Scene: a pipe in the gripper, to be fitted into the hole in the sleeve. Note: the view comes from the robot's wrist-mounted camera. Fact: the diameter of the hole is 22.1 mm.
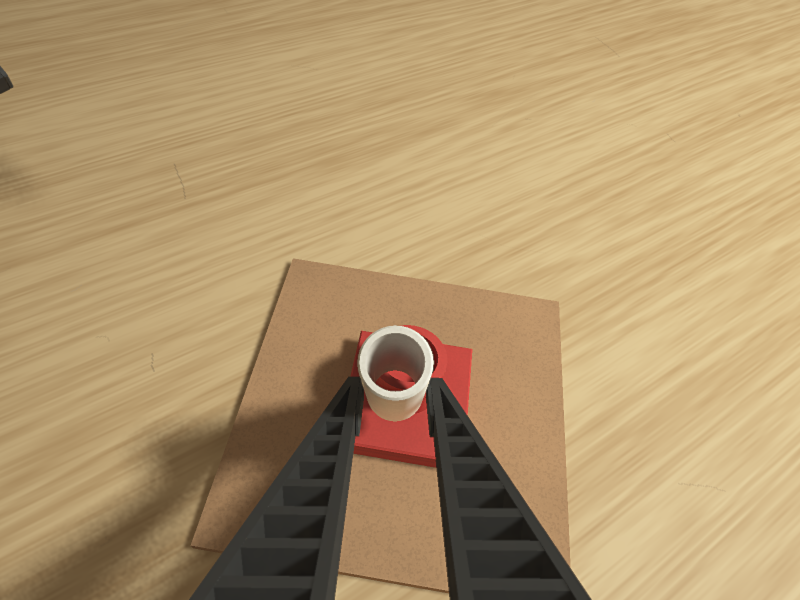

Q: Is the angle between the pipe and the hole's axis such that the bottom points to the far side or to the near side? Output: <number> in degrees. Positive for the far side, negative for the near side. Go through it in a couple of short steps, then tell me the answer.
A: Bottom at (395,392)
50 mm back along its center line: (395,364)
If it were straight, that would be at (407,308)
The difference has a component of 50.8 px to the near side
At about 2.99 px/mm, that's 50.8 / 2.99 = 17.0 mm
Its top leans asin(17.0 / 50) = 20° that way, so its bottom points to the far side
=> 20

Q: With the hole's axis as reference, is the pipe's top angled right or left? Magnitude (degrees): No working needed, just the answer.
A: Left, 1 deg

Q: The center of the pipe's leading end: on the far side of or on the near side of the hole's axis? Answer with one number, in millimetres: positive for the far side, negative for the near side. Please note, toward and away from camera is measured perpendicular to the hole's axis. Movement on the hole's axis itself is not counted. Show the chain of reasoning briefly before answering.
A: Bottom at (395,392), hole at (409,356)
Gap along the axis ≈ 3.6 mm
Pushed straight in, it lands at (394,397)
Its miss has a component of 42.8 px to the near side
Scale that way ≈ 2.36 px/mm
Offset = 42.8 / 2.36 = 18.1 mm
=> -18.1

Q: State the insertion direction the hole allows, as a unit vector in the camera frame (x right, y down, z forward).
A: [-0.08, 0.61, 0.79]

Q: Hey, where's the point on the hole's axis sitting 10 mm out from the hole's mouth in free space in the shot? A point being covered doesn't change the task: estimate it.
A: (412,341)
